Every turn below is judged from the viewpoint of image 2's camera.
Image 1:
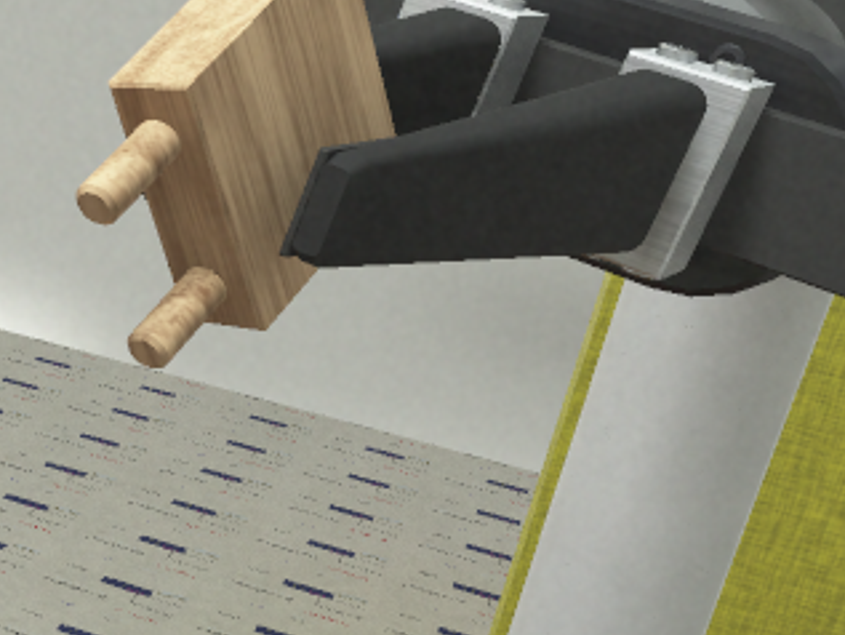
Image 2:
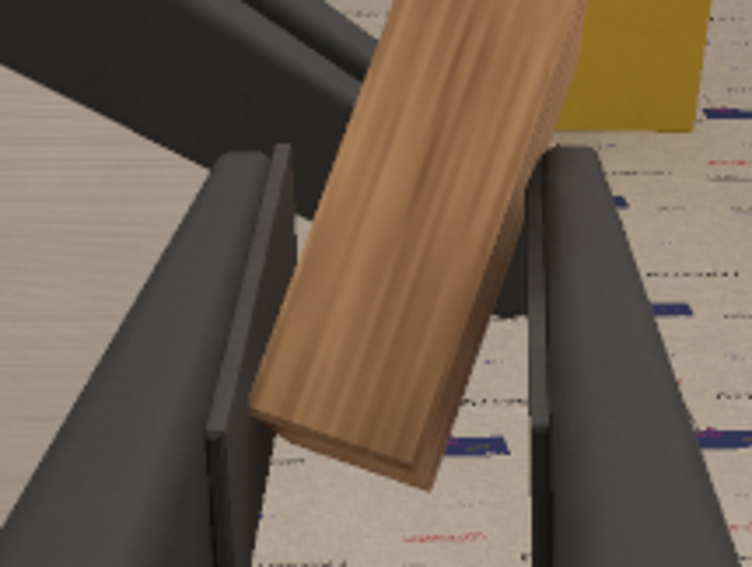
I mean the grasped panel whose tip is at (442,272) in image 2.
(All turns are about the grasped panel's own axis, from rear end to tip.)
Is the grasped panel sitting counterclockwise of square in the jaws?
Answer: No
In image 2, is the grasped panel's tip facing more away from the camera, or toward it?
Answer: Away
